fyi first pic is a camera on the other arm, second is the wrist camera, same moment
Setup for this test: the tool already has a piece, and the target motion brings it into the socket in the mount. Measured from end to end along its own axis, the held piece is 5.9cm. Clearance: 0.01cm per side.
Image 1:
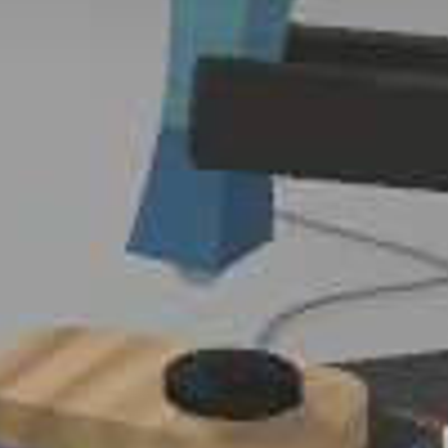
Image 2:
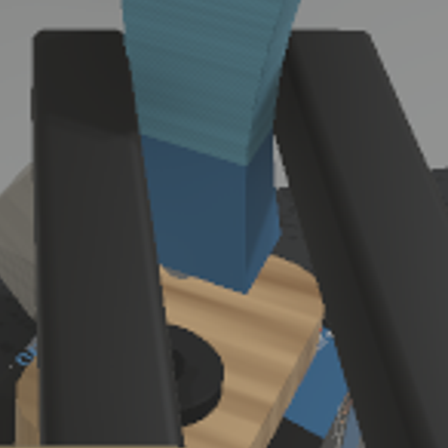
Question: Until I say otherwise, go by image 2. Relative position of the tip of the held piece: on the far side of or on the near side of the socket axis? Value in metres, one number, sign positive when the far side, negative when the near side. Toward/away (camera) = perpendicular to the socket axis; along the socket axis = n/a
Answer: 0.006
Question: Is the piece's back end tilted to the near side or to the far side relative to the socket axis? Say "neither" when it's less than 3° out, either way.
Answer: near side
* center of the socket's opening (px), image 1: (232, 371)
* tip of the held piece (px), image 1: (196, 280)
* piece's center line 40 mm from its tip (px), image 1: (228, 37)
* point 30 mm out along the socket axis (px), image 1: (232, 190)
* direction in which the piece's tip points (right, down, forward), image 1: [-0.08, 0.96, 0.26]
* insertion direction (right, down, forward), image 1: [0.05, 0.97, 0.23]
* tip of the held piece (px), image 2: (181, 267)
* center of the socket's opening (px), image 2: (153, 362)
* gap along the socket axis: 0.014 m
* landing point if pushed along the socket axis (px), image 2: (173, 341)
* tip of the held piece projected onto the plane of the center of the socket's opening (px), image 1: (197, 363)
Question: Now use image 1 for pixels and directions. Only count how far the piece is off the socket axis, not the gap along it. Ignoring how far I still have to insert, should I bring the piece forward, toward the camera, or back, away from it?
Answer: I should bring it forward.
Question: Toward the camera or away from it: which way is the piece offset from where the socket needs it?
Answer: Away
